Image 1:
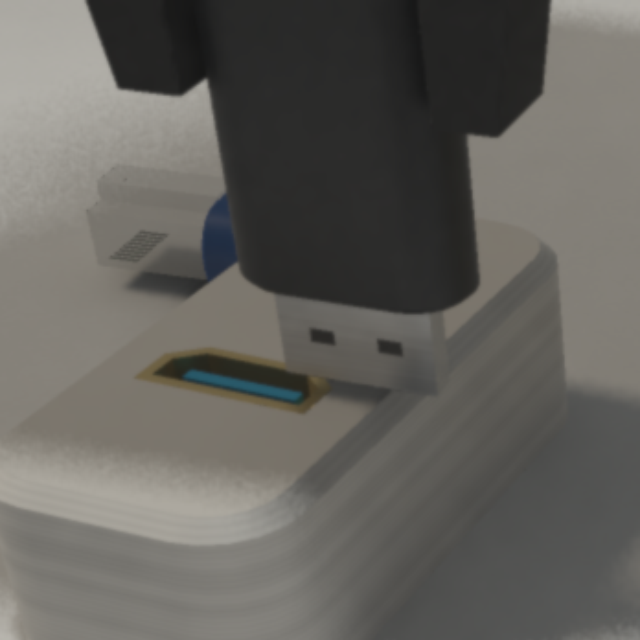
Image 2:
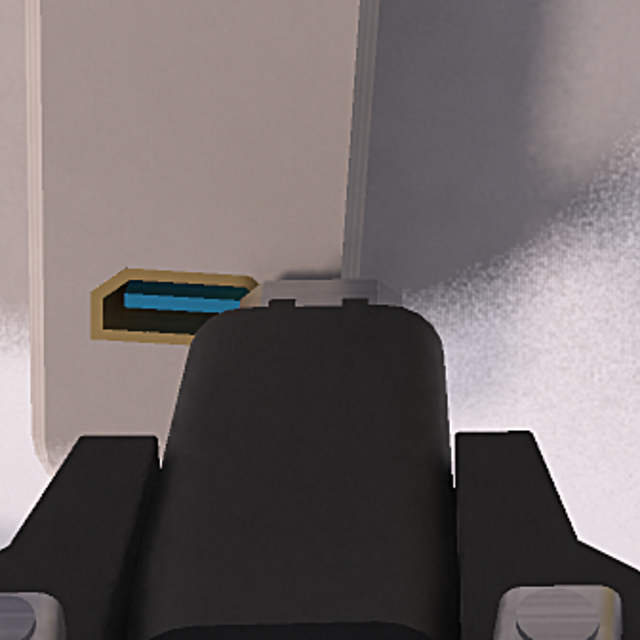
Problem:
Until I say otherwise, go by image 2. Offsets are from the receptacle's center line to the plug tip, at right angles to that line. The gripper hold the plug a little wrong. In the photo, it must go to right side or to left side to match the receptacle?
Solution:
Left side

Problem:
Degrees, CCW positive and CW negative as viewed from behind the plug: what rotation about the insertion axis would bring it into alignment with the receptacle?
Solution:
-5.0°

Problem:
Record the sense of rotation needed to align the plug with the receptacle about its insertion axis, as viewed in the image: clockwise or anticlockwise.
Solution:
clockwise

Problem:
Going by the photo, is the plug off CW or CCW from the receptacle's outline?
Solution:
It's off 5.0° CCW.

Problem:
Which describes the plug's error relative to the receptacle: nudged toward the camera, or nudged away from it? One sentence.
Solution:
It's nudged toward the camera.

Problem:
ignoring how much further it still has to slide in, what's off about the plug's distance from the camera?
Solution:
it's too close
